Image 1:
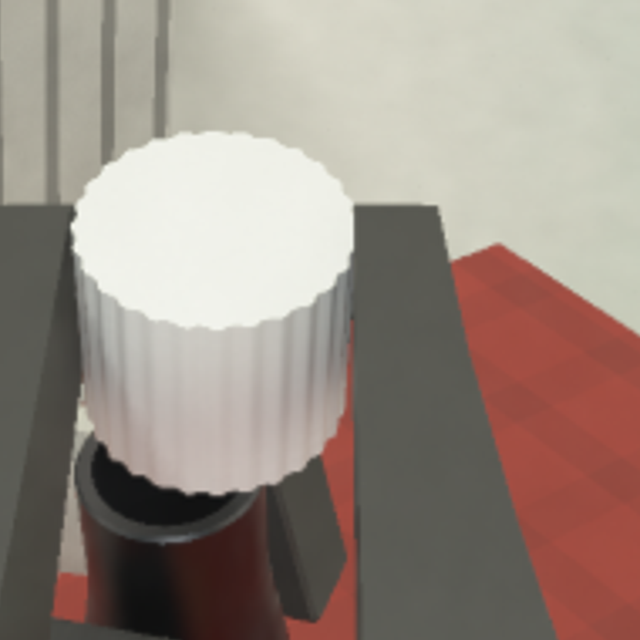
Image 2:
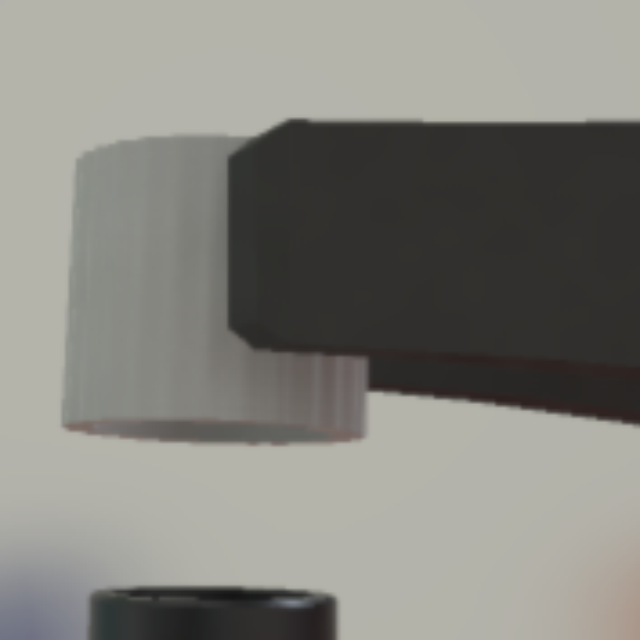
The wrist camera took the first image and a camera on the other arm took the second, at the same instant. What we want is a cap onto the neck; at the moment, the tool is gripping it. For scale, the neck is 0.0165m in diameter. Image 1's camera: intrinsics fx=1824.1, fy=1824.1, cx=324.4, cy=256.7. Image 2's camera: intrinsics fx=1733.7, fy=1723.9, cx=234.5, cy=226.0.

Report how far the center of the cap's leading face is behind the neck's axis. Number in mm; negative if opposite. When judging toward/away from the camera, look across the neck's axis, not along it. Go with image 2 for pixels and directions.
4.6
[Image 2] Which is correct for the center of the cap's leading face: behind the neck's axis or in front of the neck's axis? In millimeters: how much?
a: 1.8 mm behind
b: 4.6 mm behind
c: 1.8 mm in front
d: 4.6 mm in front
b
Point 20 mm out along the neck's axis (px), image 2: x=218, y=293
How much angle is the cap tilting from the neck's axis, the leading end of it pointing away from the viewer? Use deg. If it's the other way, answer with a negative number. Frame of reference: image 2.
-3
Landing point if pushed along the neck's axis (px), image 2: x=210, y=588
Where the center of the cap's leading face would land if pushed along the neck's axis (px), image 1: x=220, y=477
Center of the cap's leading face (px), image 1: x=215, y=391
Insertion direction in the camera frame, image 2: [-0.01, 0.99, -0.15]
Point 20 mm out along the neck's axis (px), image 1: x=155, y=297
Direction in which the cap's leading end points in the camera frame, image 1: [-0.04, 0.71, 0.70]
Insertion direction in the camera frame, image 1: [0.00, 0.73, 0.68]
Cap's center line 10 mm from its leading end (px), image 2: x=218, y=291
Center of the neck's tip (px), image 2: x=213, y=593
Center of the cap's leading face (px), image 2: x=213, y=432
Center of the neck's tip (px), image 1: x=169, y=464
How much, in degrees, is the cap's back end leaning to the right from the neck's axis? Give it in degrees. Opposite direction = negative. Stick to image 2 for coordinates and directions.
1
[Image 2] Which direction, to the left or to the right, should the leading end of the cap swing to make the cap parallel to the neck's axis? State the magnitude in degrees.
1 degree right
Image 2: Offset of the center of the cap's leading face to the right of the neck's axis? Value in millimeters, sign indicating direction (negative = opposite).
-0.2
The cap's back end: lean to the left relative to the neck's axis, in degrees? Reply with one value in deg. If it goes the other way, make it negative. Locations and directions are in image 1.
-2
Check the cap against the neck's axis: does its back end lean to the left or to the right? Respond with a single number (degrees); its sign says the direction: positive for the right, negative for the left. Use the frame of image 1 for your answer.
2
